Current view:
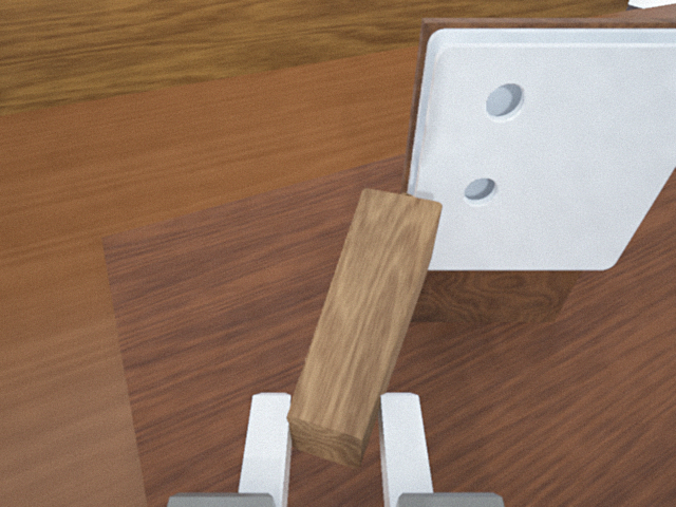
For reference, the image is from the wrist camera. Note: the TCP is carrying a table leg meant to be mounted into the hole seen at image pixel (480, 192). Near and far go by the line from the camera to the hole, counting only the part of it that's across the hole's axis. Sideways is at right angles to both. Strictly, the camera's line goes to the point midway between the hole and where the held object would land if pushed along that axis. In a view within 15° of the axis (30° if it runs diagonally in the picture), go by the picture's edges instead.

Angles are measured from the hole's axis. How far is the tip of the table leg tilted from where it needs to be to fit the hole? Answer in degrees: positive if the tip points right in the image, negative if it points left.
+17°
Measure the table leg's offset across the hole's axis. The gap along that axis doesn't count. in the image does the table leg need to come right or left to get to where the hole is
right
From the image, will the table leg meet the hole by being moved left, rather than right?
No
